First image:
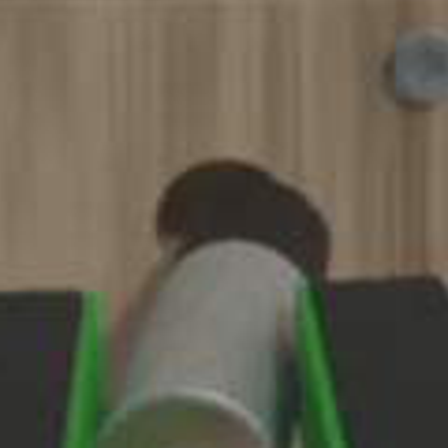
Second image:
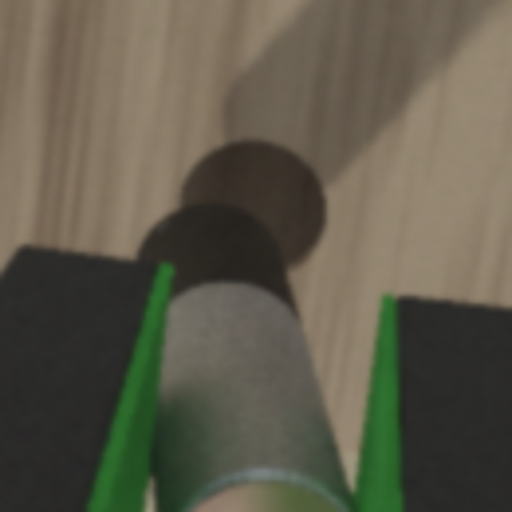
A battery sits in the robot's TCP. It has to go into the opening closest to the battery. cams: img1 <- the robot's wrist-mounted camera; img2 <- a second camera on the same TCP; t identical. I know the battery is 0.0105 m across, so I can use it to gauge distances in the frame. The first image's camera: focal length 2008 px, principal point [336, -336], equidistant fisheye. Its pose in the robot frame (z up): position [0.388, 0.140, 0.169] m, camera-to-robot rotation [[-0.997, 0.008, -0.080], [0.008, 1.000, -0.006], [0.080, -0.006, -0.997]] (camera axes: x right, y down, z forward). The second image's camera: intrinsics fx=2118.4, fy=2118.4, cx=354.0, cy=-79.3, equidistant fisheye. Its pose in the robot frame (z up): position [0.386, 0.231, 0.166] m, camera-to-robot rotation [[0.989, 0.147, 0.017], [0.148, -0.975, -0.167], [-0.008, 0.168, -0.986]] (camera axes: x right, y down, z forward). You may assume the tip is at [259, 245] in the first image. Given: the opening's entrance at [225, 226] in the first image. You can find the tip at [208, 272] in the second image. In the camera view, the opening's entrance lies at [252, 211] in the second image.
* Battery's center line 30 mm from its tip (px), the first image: [213, 389]
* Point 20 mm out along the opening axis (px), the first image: [232, 303]
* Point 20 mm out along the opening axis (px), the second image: [235, 304]
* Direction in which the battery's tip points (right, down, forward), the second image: [-0.13, -0.18, 0.98]
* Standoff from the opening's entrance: 10.6 mm
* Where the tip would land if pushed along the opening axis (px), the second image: [219, 225]
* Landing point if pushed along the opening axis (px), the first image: [254, 208]
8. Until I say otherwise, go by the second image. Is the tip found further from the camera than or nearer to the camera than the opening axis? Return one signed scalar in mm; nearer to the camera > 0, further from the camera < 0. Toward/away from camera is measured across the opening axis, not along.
-1.6
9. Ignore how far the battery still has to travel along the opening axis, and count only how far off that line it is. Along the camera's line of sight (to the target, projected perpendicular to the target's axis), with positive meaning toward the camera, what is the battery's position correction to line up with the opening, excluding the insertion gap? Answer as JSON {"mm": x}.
{"mm": 1.6}
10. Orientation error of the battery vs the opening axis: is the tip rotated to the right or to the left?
Left
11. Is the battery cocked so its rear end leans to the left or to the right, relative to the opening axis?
Right
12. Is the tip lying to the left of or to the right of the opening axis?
Left
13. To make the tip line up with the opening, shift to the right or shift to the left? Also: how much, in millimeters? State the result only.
Right, 2.2 mm
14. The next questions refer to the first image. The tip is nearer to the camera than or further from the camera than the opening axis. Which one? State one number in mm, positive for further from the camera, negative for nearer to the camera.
-1.2
